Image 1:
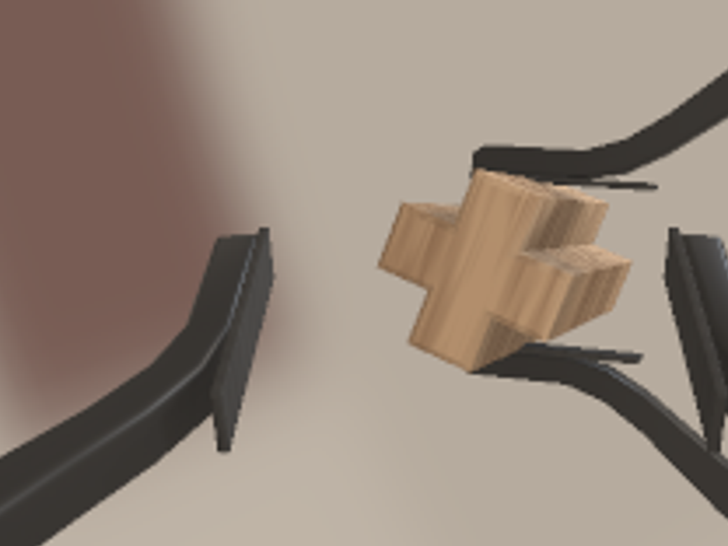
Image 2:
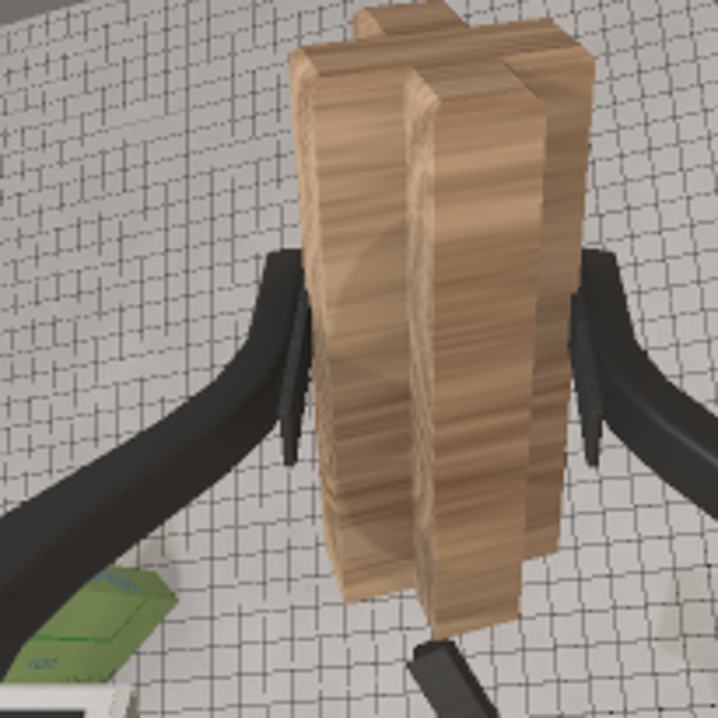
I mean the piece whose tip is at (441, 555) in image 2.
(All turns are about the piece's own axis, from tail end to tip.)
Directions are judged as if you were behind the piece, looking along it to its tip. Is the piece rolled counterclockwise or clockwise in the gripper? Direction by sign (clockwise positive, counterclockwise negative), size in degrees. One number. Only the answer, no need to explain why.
-18

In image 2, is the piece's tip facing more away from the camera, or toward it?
away

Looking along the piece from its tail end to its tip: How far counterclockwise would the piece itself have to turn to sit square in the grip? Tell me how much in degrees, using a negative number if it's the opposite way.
-18

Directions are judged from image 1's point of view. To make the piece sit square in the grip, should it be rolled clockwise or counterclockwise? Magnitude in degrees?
18° counterclockwise
